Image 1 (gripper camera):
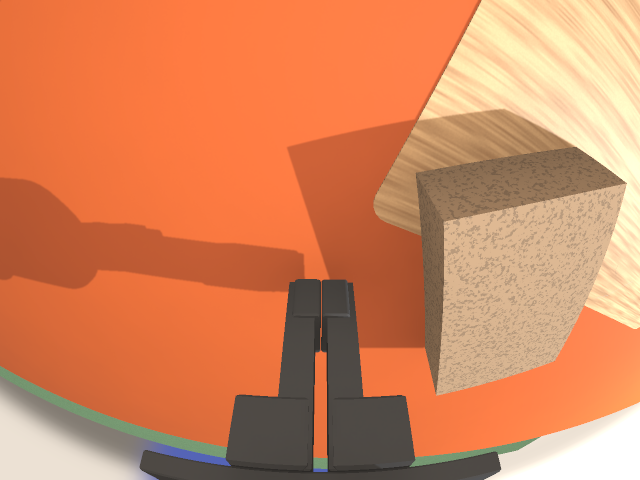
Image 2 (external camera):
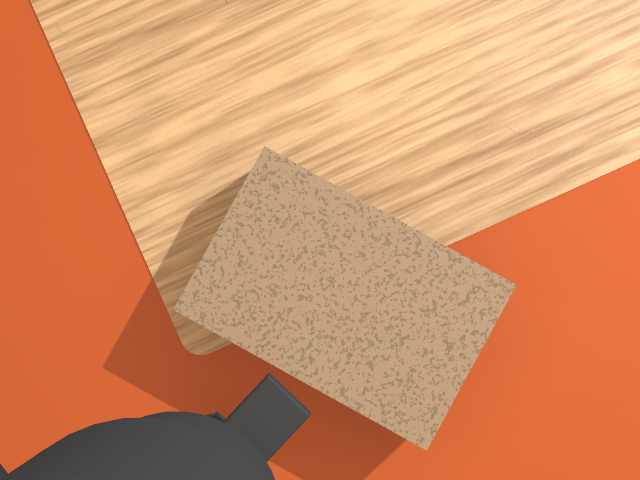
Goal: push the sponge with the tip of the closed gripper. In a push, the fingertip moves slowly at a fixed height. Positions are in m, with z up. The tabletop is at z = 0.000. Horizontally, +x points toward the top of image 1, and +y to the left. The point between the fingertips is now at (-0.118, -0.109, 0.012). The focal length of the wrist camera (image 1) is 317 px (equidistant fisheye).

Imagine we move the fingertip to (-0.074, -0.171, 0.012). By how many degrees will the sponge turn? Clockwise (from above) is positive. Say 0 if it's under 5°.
35

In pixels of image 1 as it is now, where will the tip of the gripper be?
(512, 200)

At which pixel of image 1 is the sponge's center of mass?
(509, 290)

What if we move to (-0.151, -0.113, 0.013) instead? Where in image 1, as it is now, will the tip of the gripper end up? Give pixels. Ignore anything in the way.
(329, 353)

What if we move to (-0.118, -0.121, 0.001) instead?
(351, 280)

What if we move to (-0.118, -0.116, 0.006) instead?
(339, 288)
